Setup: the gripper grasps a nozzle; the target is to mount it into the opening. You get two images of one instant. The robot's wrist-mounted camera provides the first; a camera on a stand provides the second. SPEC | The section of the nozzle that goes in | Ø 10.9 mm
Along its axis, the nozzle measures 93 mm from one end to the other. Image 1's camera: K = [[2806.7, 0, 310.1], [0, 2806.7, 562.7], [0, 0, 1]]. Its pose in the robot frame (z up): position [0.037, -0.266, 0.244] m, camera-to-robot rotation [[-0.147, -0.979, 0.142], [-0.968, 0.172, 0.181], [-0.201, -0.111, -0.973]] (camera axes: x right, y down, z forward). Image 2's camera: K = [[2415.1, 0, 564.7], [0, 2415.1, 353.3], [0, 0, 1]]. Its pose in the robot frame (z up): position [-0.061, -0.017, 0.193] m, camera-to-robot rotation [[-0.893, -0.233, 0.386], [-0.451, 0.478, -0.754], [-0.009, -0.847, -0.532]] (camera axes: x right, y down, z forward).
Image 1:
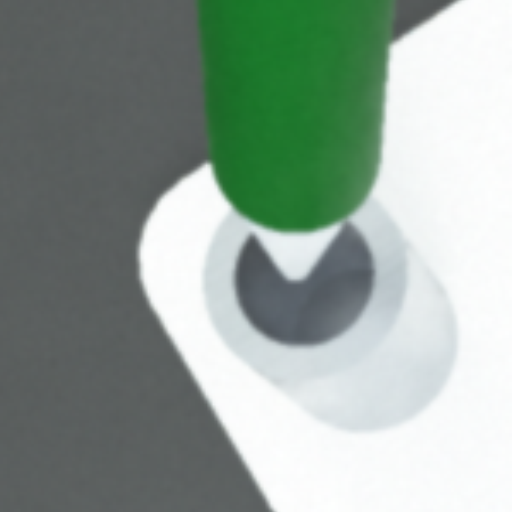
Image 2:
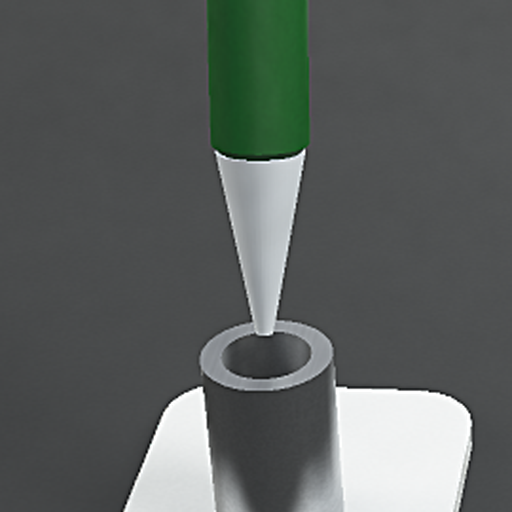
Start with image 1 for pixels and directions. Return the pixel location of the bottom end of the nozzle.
[295, 267]
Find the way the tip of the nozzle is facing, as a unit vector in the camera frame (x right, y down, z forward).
[-0.01, 0.23, 0.97]
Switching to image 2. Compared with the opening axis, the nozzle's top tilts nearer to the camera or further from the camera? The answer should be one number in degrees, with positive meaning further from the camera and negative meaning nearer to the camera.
13
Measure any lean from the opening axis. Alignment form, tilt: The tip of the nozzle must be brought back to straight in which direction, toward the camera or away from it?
The tip must be brought back 13° away from the camera.
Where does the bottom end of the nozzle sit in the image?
[264, 333]
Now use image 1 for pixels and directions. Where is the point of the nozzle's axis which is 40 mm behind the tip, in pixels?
[295, 62]
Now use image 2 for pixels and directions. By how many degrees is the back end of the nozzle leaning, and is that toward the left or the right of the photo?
4°, toward the right.
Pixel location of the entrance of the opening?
[266, 354]
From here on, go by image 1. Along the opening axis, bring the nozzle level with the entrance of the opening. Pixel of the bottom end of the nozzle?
[303, 276]
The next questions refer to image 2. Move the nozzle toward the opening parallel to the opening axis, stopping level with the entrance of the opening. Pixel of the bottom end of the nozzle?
[266, 354]
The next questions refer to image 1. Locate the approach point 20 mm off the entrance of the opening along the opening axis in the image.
[247, 217]
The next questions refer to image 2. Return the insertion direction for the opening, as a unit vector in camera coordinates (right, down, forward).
[0.01, 0.85, 0.53]
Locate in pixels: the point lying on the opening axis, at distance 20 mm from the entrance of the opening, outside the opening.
[254, 215]
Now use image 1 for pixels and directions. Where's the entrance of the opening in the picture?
[303, 276]
